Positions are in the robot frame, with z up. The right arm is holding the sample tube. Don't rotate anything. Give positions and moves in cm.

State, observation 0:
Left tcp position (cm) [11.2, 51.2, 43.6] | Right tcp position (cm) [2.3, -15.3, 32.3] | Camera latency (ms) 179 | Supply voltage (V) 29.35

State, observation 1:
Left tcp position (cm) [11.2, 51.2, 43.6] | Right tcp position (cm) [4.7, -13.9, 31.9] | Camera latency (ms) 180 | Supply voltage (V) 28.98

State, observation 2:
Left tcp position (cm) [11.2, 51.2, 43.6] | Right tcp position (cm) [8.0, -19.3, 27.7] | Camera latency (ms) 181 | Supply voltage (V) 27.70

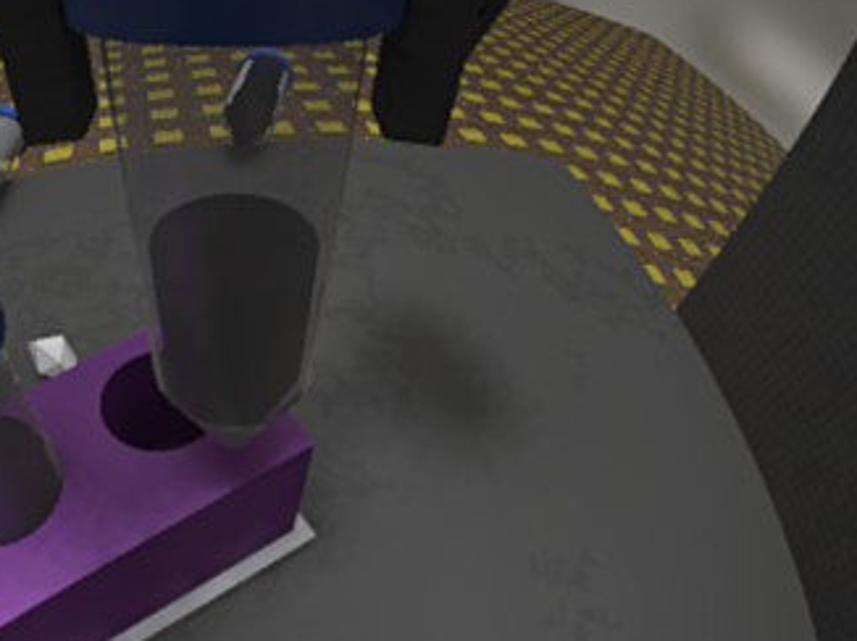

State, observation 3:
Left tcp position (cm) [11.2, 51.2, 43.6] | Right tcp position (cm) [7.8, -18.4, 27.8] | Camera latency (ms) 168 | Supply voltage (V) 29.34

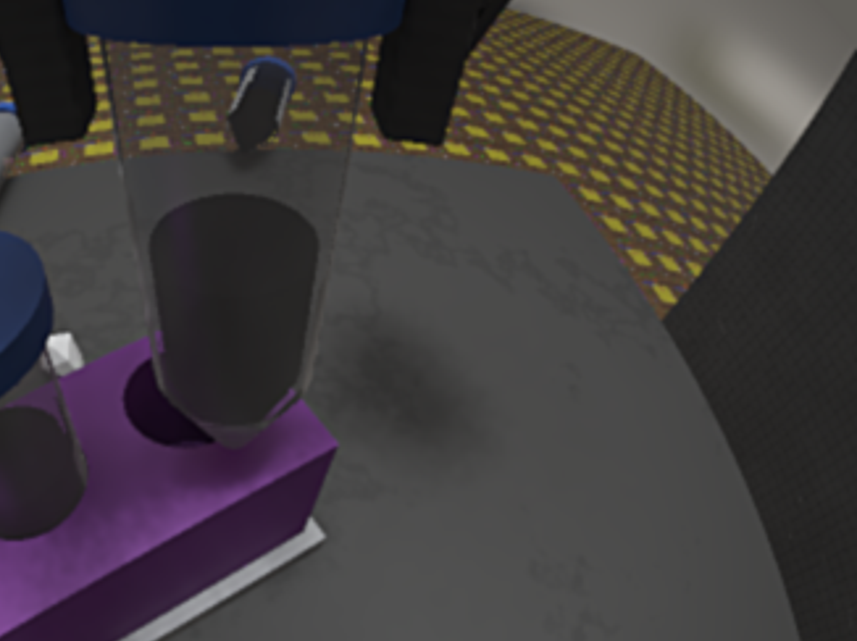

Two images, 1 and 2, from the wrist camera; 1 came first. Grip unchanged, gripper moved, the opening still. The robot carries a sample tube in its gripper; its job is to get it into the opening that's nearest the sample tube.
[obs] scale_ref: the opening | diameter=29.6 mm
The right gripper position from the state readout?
[7.8, -18.4, 27.8]

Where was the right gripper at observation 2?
[8.0, -19.3, 27.7]
